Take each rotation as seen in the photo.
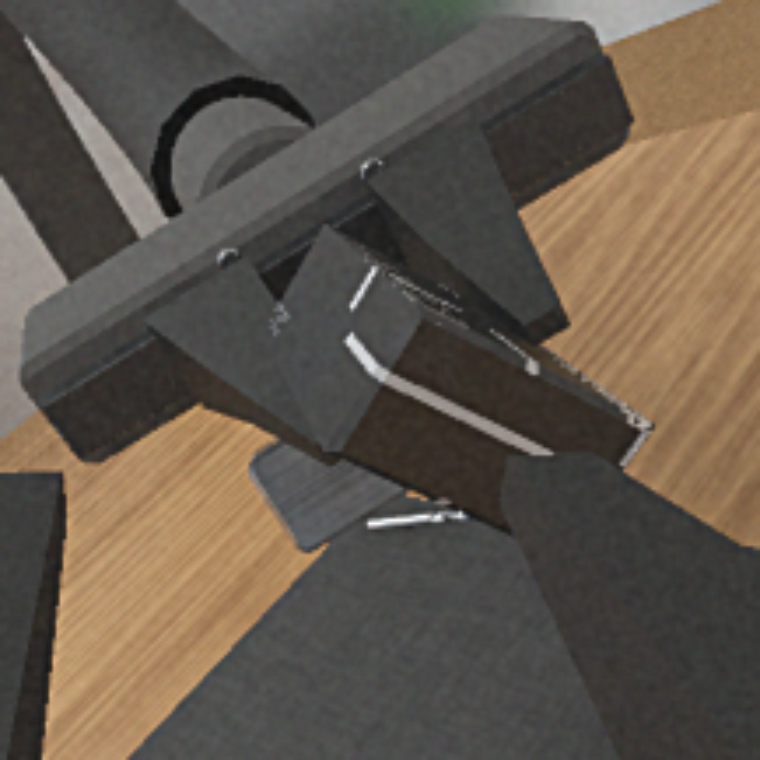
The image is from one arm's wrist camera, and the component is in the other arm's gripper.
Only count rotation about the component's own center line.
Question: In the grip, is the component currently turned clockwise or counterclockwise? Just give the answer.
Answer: counterclockwise
